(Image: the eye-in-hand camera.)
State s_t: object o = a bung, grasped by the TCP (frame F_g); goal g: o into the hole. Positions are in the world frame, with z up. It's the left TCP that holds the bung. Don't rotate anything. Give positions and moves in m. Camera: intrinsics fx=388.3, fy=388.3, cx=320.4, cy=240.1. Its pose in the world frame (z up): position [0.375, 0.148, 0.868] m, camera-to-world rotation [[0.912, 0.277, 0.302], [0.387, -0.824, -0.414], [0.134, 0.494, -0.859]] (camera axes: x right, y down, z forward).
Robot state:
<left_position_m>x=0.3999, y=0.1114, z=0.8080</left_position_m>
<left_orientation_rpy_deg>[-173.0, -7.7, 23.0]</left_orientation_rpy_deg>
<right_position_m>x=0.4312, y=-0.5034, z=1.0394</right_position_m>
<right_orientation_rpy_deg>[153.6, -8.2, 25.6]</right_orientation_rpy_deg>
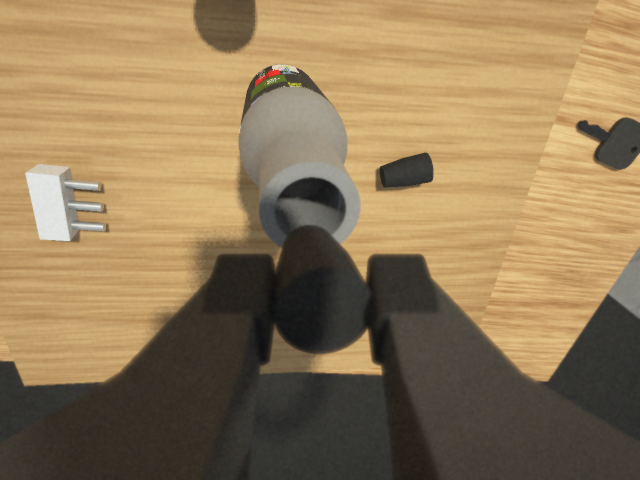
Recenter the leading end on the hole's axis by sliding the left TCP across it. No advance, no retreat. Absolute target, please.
x=0.3978, y=0.1188, z=0.8080

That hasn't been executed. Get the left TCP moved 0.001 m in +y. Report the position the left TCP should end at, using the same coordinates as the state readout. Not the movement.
x=0.3999, y=0.1124, z=0.8080

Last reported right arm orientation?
[153.6, -8.2, 25.6]
